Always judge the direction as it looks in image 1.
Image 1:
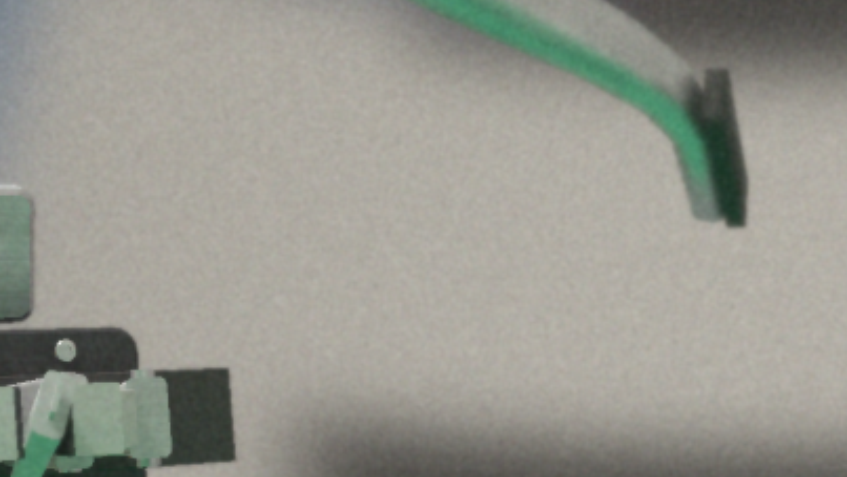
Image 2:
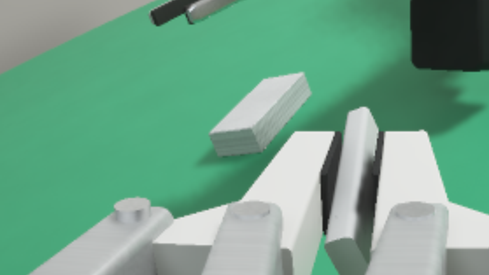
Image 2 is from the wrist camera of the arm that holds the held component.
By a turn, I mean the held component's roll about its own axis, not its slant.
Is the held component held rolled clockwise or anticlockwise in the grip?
Clockwise
